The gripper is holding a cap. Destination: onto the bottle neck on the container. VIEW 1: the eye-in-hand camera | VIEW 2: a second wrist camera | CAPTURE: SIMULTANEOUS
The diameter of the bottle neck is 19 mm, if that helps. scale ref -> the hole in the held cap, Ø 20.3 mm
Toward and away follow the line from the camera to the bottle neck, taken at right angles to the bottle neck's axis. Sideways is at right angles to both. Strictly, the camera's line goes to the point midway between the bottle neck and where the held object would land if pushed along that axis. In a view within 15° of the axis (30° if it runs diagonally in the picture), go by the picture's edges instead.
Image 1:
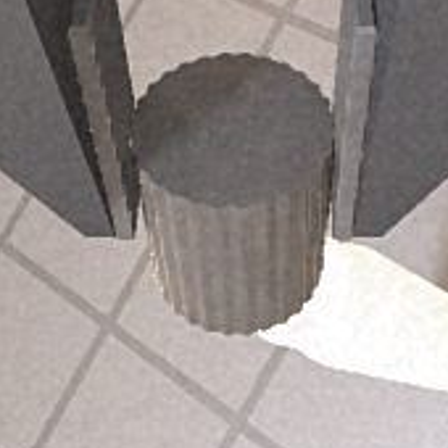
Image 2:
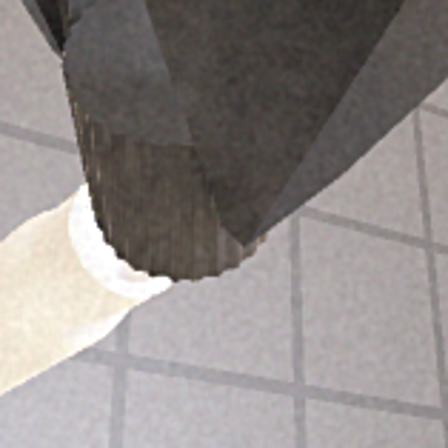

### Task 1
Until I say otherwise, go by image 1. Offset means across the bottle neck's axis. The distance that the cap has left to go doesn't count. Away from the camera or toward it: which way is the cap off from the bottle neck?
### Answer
away
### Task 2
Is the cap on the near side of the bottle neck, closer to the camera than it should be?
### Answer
No
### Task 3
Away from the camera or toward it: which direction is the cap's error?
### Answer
Away from the camera.
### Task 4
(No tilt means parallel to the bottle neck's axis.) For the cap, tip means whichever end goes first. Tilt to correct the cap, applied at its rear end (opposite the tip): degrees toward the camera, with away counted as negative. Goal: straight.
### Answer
-15°
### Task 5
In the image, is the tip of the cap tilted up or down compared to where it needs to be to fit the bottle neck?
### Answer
down
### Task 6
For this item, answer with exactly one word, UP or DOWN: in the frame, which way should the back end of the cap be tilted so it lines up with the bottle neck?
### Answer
DOWN
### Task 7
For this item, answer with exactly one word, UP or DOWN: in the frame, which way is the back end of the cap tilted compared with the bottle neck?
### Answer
UP
